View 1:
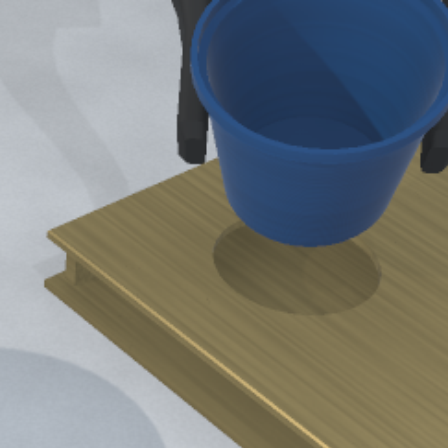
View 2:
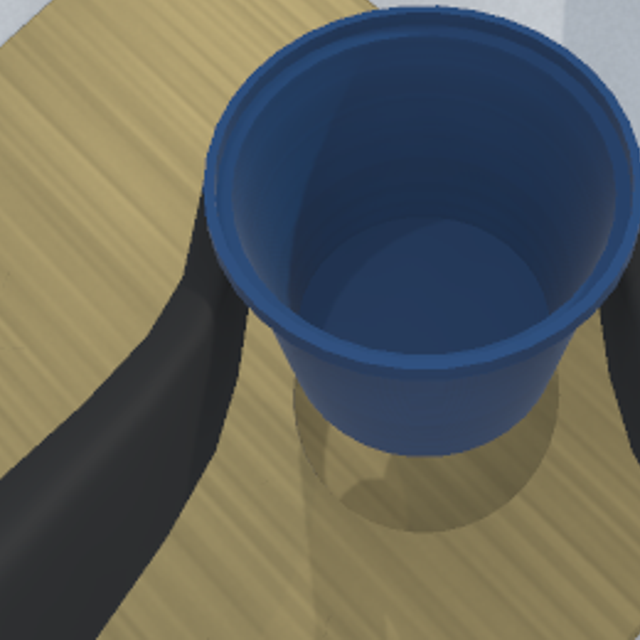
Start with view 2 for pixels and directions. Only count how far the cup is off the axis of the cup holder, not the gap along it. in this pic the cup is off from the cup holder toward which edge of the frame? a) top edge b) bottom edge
a
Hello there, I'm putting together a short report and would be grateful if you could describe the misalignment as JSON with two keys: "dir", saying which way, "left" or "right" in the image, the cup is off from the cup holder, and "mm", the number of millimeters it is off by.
{"dir": "right", "mm": 1.5}
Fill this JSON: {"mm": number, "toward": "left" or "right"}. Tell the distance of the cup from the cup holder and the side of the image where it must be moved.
{"mm": 1.5, "toward": "left"}
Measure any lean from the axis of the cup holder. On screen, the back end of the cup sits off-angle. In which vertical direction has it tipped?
Up
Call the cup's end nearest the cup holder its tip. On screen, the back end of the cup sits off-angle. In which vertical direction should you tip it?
Down
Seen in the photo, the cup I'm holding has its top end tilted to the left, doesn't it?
No
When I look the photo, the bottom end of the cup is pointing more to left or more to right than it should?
left
